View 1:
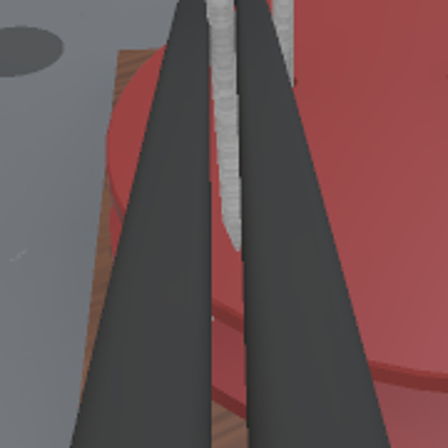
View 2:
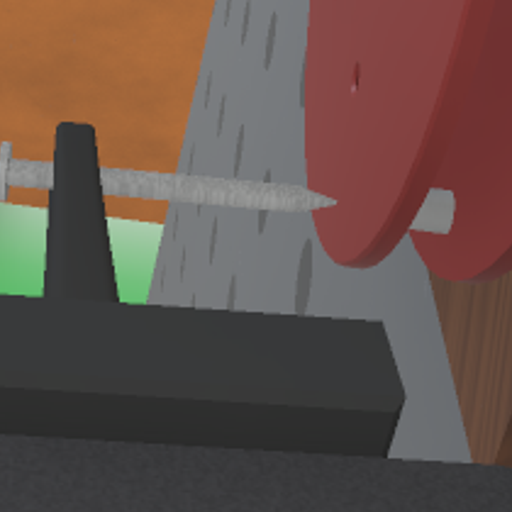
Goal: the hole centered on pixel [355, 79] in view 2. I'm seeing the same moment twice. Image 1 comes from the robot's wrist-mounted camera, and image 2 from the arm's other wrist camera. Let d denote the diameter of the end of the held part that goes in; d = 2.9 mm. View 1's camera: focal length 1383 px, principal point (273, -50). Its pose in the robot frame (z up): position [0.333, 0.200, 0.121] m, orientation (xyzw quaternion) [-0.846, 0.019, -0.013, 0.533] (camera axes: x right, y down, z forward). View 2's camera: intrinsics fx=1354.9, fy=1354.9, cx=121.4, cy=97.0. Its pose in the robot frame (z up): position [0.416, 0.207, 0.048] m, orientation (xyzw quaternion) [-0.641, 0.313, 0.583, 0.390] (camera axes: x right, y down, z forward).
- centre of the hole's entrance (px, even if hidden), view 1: (293, 186)
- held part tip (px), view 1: (237, 250)
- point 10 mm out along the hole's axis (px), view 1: (294, 119)
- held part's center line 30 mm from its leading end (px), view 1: (221, 22)
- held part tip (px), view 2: (336, 202)
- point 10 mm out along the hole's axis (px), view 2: (269, 67)
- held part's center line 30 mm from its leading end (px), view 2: (61, 177)
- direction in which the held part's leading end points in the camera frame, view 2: [1.00, 0.09, 0.00]
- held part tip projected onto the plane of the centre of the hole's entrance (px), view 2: (354, 205)
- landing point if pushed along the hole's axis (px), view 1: (237, 263)
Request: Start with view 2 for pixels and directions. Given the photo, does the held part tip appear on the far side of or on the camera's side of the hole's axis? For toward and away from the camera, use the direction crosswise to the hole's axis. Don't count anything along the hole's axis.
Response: camera's side
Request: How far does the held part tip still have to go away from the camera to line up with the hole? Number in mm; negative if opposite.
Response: 9.2
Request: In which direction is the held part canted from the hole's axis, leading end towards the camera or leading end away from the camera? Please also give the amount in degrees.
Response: towards, 1.3°
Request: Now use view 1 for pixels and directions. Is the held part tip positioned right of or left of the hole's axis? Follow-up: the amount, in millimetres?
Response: left, 6.7 mm
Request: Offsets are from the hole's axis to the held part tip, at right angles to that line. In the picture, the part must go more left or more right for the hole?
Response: More right
